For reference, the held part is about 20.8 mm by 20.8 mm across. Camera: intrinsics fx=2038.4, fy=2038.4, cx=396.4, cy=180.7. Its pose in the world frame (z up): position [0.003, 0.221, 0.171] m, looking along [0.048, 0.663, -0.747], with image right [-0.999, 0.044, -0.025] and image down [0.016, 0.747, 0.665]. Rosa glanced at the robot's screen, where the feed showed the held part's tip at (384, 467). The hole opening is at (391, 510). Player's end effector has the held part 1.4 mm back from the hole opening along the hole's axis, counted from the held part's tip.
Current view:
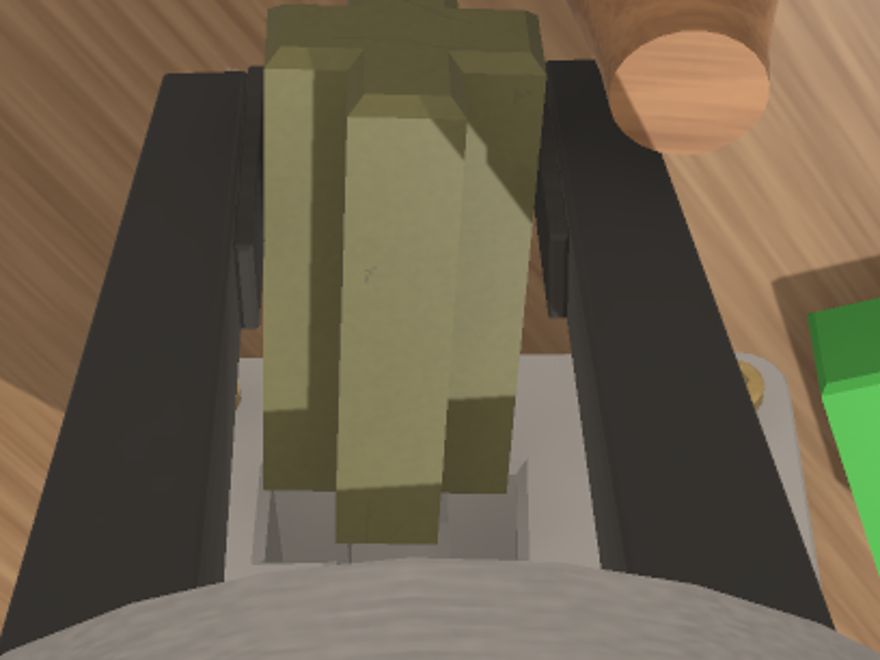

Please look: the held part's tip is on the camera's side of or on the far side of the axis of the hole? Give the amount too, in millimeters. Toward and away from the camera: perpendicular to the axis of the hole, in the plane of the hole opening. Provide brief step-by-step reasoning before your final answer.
Tip at (384, 467), hole at (391, 510)
Gap along the axis ≈ 1.4 mm
Pushed straight in, it lands at (384, 478)
Its miss has a component of 32.4 px away from the camera
Scale that way ≈ 8.91 px/mm
Offset = 32.4 / 8.91 = 3.6 mm
So: far side, 3.6 mm
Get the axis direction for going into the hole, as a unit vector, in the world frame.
[0.00, 1.00, 0.00]
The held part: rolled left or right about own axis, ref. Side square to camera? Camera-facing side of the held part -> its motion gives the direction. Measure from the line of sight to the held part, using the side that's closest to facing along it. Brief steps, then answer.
Across its tip, its midline runs from (278, 466) to (488, 469)
Square to the camera, that would run from (279, 462) to (489, 472)
So it's rolled about 3° right
So: right
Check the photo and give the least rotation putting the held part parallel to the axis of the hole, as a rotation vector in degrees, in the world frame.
[-6, 0, 5]
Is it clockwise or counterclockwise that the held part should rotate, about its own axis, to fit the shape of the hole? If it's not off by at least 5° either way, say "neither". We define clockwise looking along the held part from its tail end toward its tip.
neither
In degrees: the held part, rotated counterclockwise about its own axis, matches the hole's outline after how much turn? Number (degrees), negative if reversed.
-2
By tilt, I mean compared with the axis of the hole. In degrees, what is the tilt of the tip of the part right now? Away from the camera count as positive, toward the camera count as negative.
-6°
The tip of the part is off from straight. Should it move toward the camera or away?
away
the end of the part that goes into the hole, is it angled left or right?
left
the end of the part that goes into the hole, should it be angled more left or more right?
right
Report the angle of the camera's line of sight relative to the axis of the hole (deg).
39°
